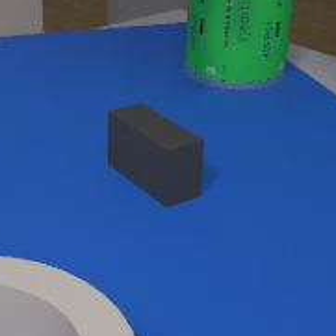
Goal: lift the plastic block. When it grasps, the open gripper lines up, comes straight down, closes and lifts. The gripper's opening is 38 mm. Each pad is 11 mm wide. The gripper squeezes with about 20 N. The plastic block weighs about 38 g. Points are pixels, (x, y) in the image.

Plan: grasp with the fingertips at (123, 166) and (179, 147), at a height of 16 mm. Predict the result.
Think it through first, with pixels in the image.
Way in: clear.
The fingers overlap it by 17 mm from their tips.
Width at the pads: 22 mm
Once gripped, the pads press on it head-on.
Weight: about 38 g
Center of mass: (153, 152), 3 mm horizontally from the middle of where it's gripped
The pads can hold that.
Answer: It's held firmly, and lifts cleanly.
